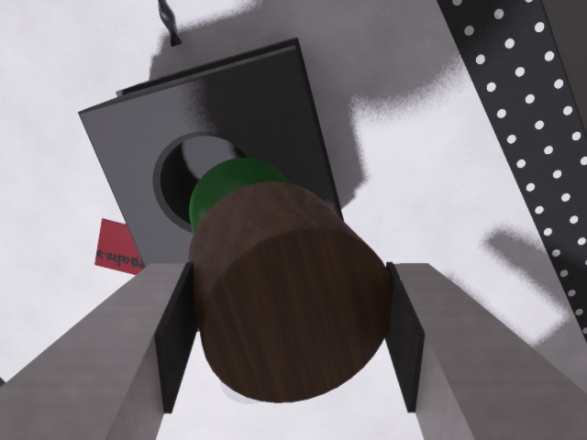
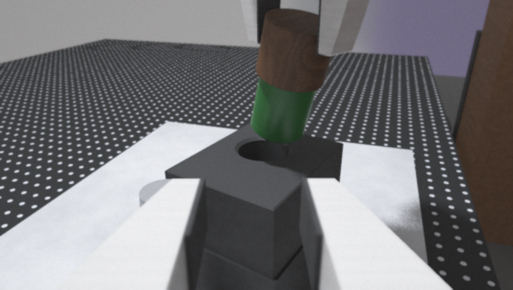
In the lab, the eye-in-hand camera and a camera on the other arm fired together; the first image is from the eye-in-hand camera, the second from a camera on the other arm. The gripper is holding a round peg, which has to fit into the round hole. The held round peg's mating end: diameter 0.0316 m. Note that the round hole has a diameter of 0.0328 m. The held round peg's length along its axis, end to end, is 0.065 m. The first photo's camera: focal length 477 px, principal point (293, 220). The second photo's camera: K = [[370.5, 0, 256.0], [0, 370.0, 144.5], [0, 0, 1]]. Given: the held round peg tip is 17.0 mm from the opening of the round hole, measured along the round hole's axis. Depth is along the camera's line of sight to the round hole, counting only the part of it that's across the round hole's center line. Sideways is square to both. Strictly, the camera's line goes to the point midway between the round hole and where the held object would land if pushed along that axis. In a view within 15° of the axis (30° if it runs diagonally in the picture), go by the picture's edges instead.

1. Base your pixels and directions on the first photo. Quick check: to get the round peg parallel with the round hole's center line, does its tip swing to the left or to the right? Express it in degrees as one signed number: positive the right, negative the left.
14
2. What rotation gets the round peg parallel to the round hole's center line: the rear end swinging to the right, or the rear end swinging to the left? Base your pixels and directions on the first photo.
Left
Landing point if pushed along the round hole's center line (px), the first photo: (246, 189)
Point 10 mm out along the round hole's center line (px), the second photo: (263, 133)
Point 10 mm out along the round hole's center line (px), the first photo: (202, 195)
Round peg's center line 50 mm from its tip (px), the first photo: (283, 285)
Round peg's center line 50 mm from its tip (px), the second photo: (296, 49)
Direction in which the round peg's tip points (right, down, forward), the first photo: [-0.27, -0.35, 0.90]
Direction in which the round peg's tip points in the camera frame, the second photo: [-0.16, 0.79, 0.59]
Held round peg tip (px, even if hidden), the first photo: (241, 206)
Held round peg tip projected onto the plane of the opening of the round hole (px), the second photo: (276, 155)
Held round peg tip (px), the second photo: (276, 129)
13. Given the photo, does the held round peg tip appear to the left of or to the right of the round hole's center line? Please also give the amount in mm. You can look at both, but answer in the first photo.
Right, 12.4 mm
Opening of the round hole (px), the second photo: (263, 147)
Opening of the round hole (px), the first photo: (207, 185)
